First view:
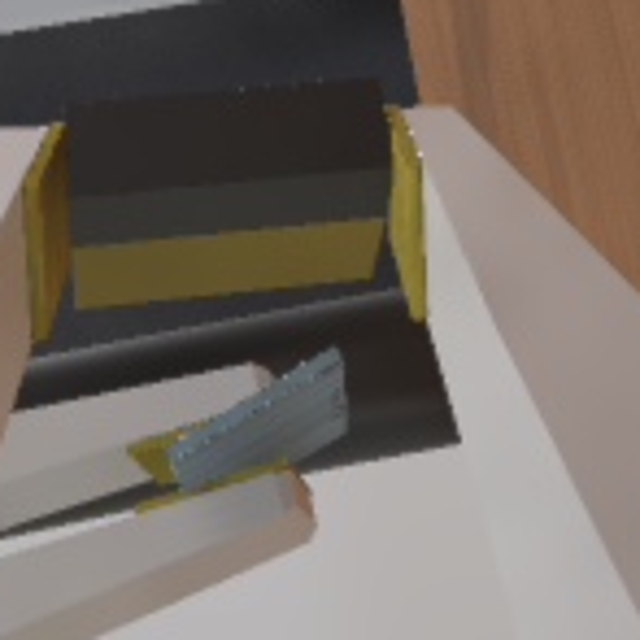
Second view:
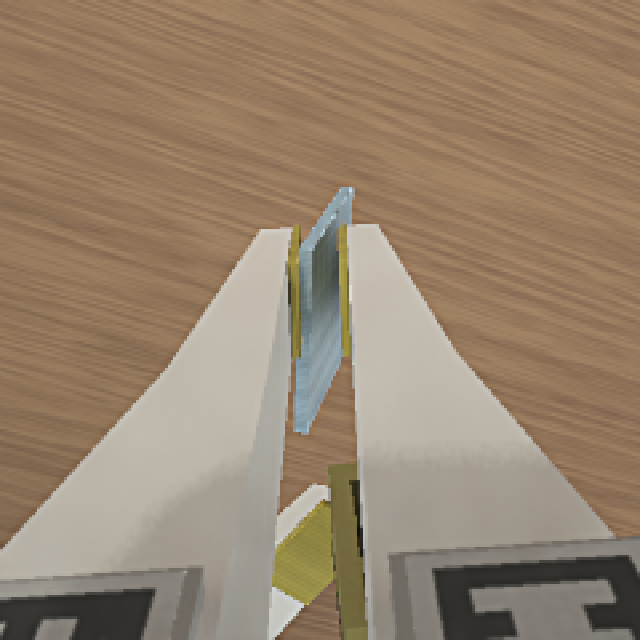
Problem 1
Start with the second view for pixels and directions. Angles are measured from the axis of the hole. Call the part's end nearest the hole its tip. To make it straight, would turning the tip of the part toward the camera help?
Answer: No
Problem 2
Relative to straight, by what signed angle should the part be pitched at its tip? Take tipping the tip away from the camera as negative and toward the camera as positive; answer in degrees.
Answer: -7.9°
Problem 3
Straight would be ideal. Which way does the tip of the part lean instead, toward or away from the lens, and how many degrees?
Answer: Toward the lens, 7.9°
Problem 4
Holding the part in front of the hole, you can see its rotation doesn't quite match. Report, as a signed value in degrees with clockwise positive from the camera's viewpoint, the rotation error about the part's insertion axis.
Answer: +21.1 degrees
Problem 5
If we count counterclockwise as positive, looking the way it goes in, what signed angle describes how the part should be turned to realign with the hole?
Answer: 21.1°
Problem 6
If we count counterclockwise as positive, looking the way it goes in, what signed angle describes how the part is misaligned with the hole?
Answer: -21.1°
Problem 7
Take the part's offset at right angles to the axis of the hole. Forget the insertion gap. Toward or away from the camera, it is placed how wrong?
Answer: Too far away from the camera
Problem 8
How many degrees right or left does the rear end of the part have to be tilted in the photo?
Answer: 4.2° left.
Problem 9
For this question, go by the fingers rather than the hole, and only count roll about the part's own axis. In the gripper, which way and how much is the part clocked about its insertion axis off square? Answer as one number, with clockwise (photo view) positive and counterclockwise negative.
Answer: 16.6°
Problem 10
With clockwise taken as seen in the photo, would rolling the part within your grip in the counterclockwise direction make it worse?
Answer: No
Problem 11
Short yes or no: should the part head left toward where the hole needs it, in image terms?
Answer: No
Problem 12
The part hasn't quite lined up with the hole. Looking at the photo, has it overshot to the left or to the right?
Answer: It has overshot to the left.
